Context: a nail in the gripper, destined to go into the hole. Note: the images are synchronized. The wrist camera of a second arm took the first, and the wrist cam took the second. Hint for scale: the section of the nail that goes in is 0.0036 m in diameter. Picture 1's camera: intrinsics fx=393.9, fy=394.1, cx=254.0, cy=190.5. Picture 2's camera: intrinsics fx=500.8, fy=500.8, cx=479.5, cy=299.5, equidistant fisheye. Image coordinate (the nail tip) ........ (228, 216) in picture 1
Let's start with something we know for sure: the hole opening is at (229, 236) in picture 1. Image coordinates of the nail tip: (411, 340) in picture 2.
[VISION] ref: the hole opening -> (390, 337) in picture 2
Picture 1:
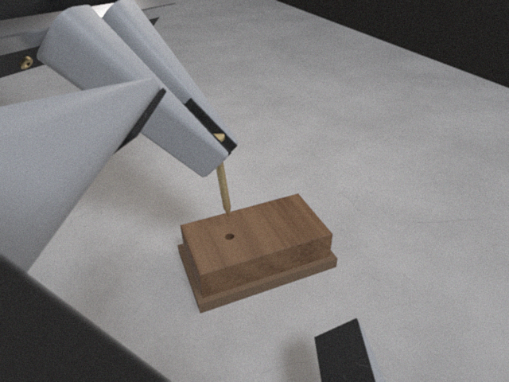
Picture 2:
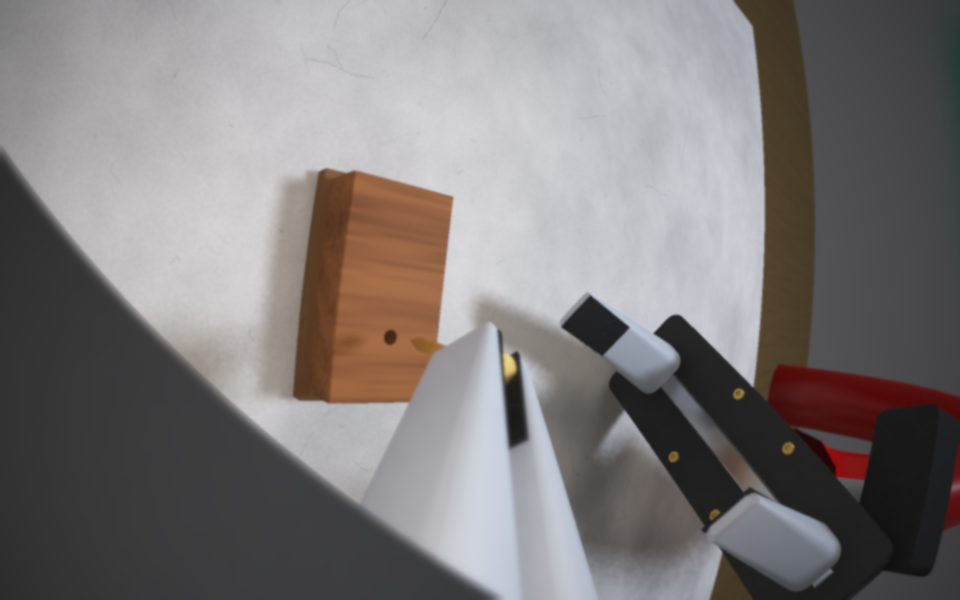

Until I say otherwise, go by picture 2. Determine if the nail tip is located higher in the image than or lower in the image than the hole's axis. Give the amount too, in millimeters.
0.4 mm higher
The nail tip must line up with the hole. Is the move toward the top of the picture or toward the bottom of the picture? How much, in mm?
0.4 mm down
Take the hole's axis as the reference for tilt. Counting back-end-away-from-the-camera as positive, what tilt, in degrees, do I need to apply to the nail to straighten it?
4 degrees
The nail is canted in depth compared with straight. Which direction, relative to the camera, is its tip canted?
Away from the camera
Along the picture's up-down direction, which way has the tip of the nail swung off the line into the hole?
Upward
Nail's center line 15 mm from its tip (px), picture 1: (223, 188)
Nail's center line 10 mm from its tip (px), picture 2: (429, 347)
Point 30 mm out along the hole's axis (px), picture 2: (454, 351)
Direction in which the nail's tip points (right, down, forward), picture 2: [-0.58, -0.10, 0.81]
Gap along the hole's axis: 11.5 mm
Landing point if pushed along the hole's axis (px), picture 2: (389, 335)
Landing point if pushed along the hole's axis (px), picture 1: (230, 235)
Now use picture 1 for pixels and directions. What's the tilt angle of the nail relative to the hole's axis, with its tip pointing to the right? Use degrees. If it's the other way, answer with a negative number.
4
